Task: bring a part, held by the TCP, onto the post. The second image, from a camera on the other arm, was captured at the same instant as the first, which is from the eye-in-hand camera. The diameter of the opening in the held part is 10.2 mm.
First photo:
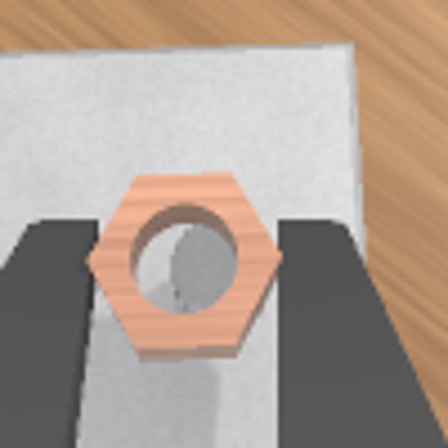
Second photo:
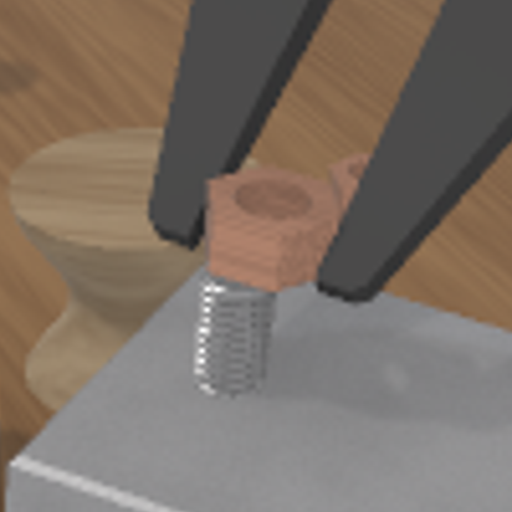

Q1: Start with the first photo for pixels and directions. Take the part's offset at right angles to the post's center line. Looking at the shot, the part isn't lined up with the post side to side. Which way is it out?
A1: Left
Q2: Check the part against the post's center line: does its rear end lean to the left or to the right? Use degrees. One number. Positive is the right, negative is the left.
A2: 0
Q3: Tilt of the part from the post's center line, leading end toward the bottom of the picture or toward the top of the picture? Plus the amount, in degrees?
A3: up, 1°
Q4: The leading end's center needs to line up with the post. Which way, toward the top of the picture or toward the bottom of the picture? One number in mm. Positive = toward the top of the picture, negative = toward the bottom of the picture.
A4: 1.6
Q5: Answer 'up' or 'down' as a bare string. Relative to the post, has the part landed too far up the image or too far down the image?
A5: down
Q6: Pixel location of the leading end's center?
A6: (187, 275)
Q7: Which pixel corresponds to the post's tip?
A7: (216, 265)
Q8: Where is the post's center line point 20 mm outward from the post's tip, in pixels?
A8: (209, 218)
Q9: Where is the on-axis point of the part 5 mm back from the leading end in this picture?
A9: (185, 265)
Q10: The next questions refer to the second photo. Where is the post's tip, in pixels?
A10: (240, 274)
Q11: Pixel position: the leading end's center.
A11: (267, 256)
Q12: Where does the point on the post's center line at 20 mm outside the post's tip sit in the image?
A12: (255, 138)
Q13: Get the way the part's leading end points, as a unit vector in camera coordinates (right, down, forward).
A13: [-0.13, 0.91, 0.38]
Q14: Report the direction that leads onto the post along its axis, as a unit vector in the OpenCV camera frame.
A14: [-0.13, 0.91, 0.40]
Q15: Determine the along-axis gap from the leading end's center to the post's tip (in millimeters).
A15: 2.8 mm
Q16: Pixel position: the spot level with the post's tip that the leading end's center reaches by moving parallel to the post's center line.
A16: (264, 275)
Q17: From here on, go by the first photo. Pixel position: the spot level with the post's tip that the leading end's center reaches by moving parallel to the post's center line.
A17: (189, 281)
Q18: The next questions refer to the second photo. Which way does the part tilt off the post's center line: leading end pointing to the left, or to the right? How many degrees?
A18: 0°
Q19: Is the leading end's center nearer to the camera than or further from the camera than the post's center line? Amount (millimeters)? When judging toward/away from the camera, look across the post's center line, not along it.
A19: further, 0.4 mm
